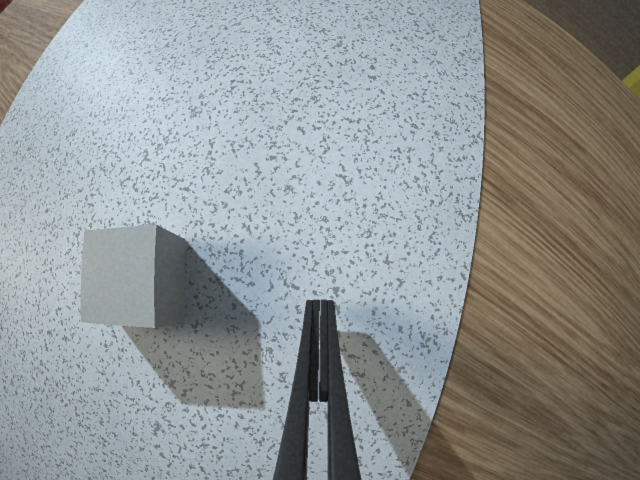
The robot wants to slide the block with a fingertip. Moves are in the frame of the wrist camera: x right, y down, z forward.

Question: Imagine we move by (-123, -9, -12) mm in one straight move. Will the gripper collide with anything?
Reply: Yes.
